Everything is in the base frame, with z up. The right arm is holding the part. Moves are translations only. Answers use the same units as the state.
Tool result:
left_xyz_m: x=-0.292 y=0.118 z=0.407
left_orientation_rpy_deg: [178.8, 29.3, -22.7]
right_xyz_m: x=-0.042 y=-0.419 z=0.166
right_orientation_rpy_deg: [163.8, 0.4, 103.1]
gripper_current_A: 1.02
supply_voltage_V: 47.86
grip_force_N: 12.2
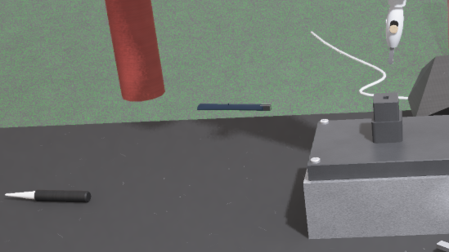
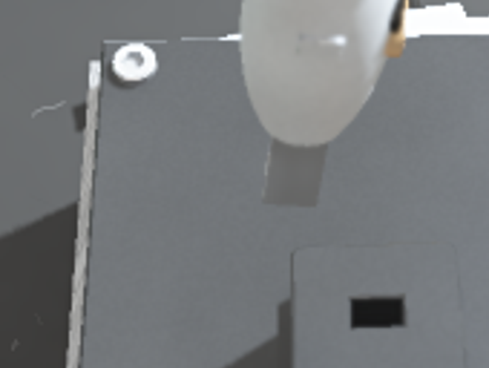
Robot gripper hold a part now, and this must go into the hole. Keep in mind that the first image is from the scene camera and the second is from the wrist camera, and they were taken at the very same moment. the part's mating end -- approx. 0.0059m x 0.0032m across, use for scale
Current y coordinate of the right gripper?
-0.419
